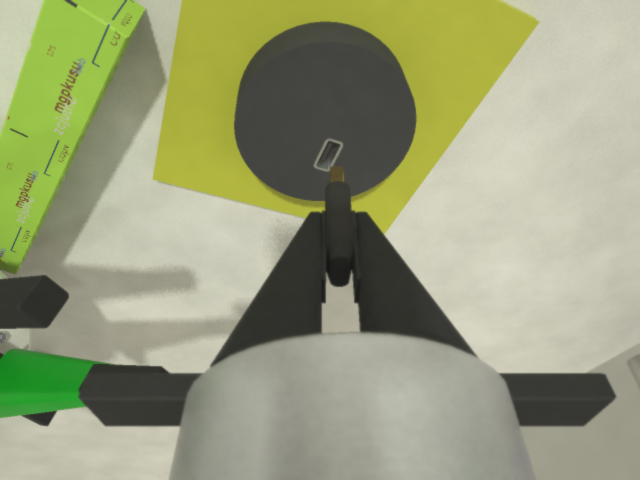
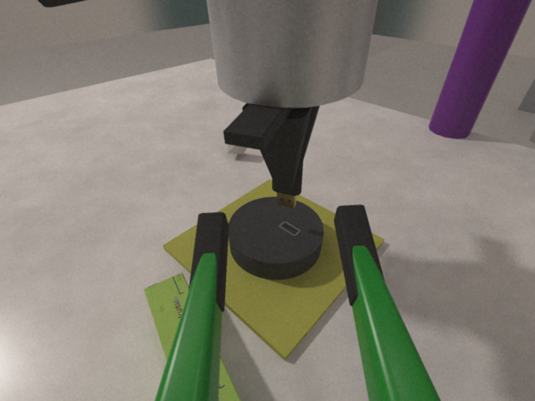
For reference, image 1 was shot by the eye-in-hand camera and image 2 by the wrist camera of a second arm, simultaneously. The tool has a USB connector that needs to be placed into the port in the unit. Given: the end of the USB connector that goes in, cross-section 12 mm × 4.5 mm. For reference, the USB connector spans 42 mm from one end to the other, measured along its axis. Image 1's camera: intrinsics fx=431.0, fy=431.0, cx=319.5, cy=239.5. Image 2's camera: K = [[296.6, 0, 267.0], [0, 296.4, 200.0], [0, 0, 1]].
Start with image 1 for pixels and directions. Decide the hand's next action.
Swing the USB connector's back end 3° to the right, pivoting on its tip. Turn it 22° clockwise, as seen from its back end. Move the USB connector 1.8 mm to the left and 3.5 mm away from the viewer. Then slide it straight in.
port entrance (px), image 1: x=328, y=155
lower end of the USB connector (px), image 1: x=336, y=179
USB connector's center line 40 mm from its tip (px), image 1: x=339, y=267
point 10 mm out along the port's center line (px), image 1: x=330, y=171
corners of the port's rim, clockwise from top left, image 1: x=328, y=140, x=341, y=144, x=327, y=169, x=315, y=166
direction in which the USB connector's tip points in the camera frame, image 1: [0.00, -0.72, 0.69]
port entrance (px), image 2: x=289, y=228
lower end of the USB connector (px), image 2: x=286, y=204
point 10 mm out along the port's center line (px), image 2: x=290, y=217
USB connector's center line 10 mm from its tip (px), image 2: x=286, y=192
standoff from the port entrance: 19.4 mm
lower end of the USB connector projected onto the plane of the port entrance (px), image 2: x=285, y=225
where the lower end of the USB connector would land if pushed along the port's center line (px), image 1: x=331, y=147
